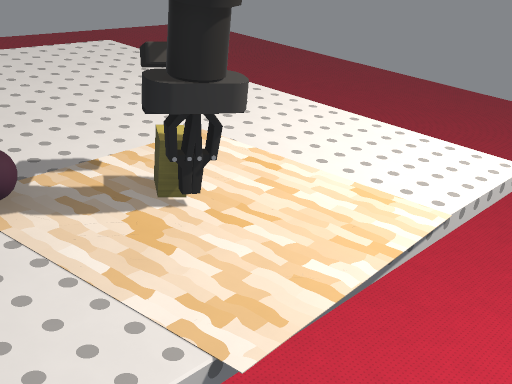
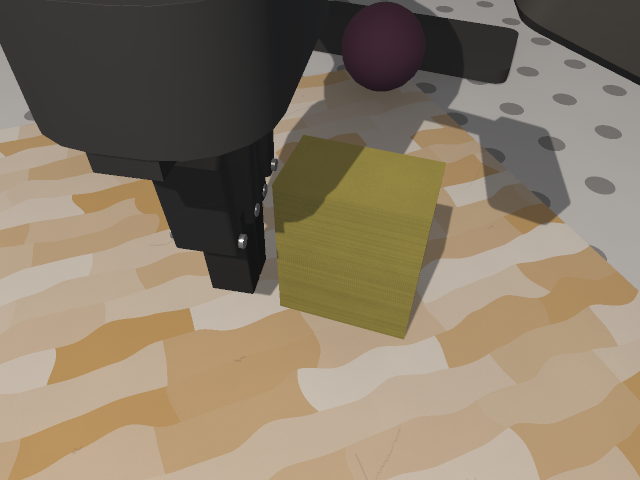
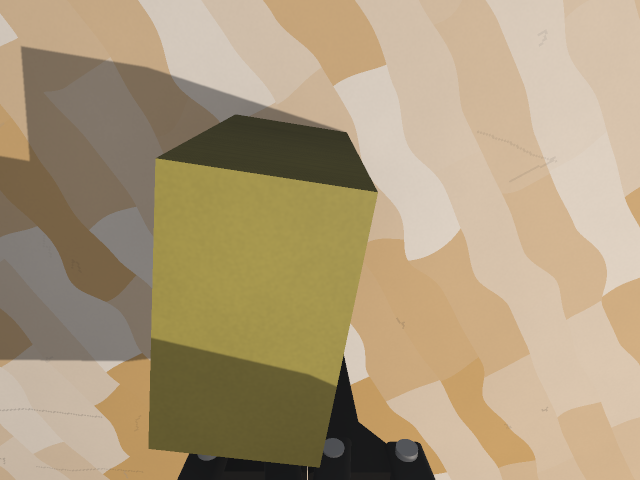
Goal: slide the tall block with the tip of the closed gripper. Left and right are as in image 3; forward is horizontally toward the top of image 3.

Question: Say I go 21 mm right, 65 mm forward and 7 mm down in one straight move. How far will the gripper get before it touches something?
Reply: About 6 mm
